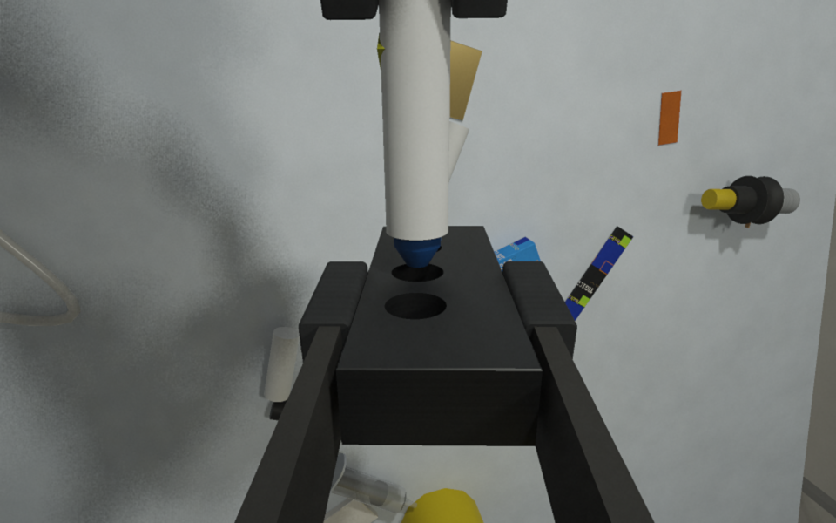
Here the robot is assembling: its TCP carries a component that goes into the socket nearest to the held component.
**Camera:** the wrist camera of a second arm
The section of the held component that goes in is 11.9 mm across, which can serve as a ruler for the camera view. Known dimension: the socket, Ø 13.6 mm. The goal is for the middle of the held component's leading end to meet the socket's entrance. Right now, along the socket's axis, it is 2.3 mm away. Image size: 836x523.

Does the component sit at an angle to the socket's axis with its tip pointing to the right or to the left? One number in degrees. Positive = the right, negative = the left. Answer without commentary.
0
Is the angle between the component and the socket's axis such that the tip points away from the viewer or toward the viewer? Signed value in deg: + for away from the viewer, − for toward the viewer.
0
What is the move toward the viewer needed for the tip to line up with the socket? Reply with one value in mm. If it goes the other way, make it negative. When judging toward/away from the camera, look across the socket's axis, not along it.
0.0
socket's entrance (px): [417, 271]
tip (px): [417, 263]
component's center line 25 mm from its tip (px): [416, 165]
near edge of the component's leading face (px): [417, 267]
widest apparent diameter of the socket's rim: 52 px
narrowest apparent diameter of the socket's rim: 19 px
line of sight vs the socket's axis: 69°
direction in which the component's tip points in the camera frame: [0.01, 0.94, 0.34]
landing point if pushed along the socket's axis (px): [417, 271]
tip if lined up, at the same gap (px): [417, 263]
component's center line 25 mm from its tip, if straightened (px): [416, 165]
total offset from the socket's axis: 0.0 mm
